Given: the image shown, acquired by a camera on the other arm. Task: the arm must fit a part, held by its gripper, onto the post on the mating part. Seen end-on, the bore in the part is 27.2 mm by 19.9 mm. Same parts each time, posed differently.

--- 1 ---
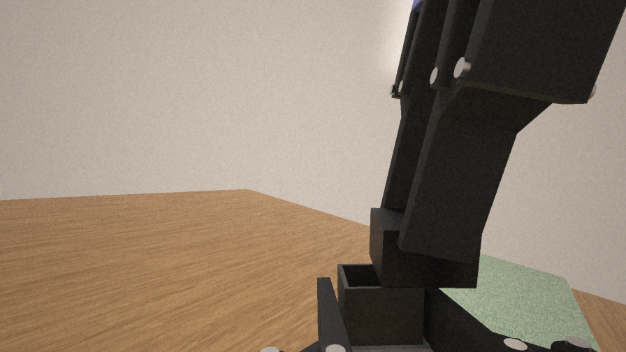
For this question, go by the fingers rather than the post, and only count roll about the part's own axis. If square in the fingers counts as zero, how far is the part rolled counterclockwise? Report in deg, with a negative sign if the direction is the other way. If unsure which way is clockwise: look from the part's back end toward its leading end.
0
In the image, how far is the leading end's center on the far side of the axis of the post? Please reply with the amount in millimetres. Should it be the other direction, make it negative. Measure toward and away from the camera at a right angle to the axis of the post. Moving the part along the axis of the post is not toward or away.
5.4
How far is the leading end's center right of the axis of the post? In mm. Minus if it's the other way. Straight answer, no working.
13.6
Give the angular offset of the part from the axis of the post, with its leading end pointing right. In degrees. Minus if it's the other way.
-2
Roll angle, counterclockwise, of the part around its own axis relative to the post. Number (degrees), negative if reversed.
-3
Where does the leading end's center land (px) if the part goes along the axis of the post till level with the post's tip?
[416, 272]
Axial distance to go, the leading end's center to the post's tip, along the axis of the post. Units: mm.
1.1 mm

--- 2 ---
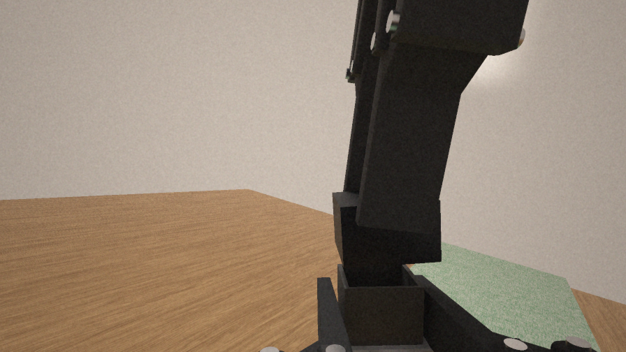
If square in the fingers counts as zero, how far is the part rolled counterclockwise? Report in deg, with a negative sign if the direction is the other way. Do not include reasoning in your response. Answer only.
0
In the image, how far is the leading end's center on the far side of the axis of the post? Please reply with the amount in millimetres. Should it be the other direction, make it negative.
-2.2
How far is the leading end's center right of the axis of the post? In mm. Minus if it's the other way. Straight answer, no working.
1.7
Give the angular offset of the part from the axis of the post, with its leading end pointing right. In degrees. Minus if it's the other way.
3
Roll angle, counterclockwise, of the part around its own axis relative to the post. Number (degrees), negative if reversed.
0
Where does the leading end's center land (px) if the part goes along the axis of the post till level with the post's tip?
[382, 278]
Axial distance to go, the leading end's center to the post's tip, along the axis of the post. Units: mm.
9.7 mm

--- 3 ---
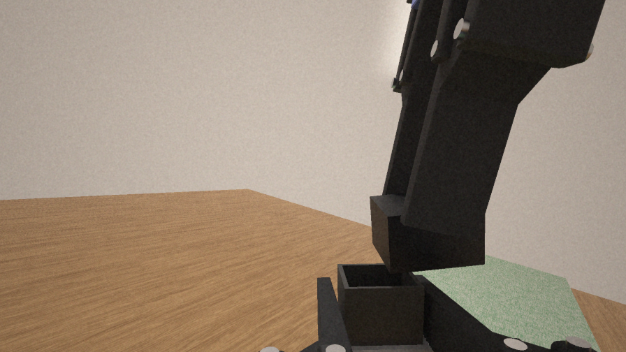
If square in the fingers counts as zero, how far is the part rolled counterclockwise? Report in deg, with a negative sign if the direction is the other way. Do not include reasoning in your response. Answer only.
4
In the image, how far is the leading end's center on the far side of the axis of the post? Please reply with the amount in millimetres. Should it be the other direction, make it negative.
5.5
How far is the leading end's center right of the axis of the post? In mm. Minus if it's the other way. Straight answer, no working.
15.4
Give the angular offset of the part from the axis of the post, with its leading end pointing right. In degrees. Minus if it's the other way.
3
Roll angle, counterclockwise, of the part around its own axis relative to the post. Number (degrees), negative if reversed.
0
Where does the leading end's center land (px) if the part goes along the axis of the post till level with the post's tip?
[422, 273]
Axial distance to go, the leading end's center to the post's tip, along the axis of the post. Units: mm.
7.5 mm
